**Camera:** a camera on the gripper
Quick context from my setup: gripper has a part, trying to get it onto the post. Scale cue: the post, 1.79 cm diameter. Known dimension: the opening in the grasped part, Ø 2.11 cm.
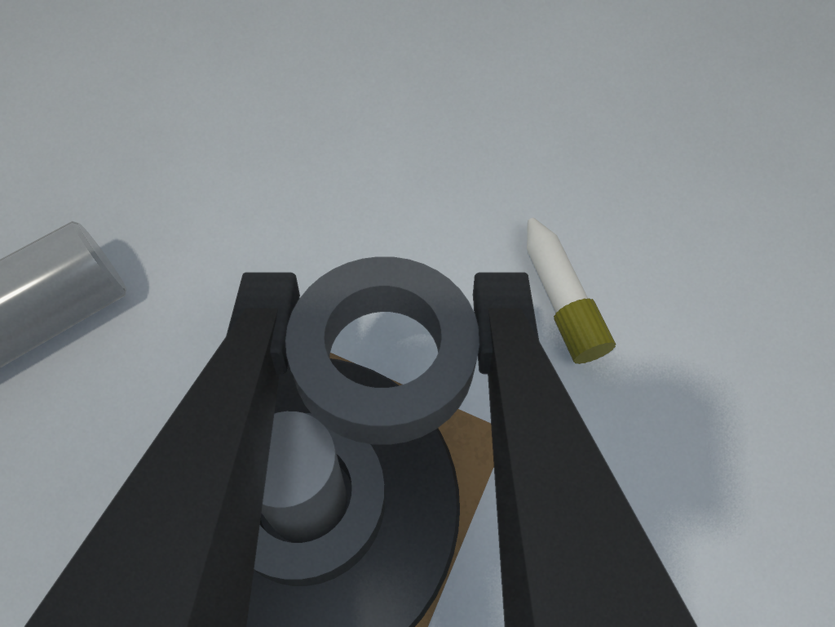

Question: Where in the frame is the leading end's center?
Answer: (384, 358)
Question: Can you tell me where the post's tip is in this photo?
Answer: (285, 457)
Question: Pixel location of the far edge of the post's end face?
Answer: (277, 412)
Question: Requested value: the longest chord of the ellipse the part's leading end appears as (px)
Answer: 180
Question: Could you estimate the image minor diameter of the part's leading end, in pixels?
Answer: 160
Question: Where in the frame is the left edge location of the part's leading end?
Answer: (294, 379)
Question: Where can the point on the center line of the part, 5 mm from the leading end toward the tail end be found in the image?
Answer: (383, 346)
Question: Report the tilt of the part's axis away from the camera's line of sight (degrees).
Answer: 27.3
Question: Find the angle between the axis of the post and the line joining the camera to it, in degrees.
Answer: 20.8
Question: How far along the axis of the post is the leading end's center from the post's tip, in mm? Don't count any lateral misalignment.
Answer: 3 mm
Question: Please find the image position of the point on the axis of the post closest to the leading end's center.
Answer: (282, 452)
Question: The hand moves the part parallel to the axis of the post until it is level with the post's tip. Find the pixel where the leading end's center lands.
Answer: (384, 365)
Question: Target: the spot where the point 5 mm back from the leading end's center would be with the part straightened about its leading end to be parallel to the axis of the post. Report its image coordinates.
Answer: (383, 346)
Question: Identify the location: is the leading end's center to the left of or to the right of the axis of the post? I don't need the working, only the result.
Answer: Right
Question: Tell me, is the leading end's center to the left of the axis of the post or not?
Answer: No
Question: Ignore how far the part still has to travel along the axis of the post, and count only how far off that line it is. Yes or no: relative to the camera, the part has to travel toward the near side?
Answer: Yes
